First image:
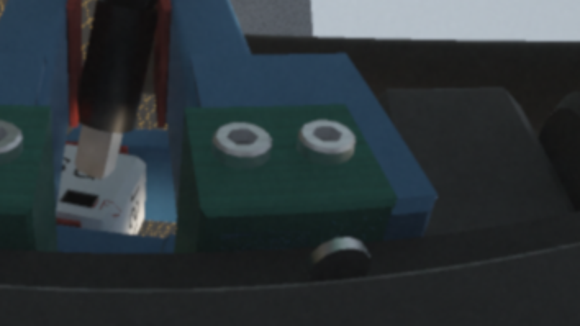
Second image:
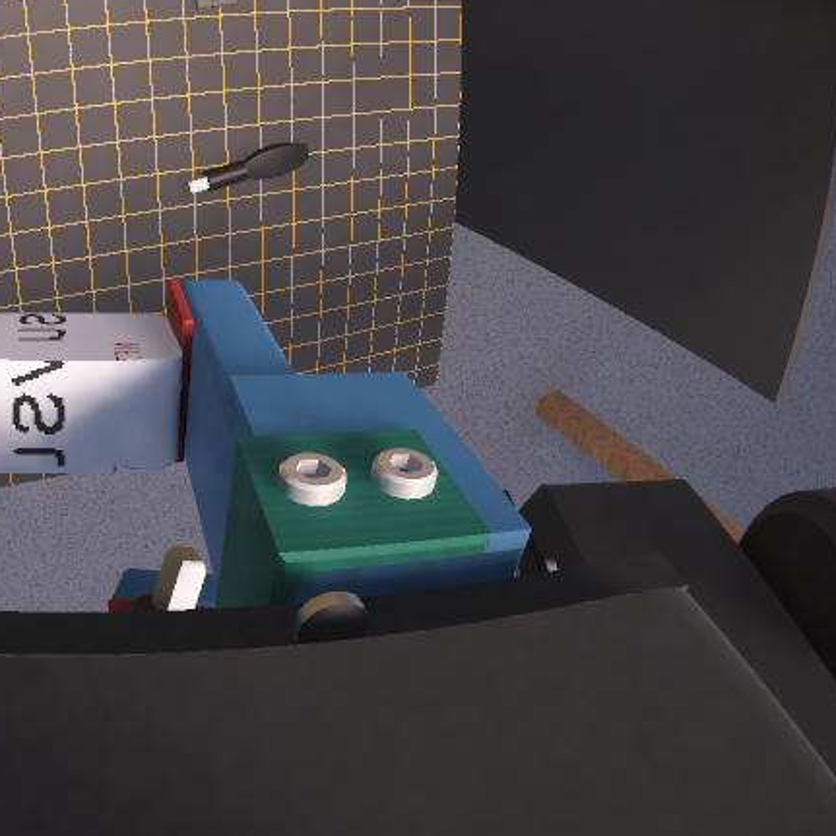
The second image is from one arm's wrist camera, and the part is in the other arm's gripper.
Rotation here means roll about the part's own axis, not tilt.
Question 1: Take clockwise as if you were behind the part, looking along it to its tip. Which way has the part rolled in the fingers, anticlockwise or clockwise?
Clockwise
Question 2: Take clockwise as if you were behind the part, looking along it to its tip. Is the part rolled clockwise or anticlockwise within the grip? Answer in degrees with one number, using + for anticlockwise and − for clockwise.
-27.5
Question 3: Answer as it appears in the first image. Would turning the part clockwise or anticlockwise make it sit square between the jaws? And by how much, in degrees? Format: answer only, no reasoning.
27.5° anticlockwise
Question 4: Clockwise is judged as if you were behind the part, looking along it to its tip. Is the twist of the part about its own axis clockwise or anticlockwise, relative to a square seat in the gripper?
Clockwise
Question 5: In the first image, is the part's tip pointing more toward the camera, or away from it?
Away
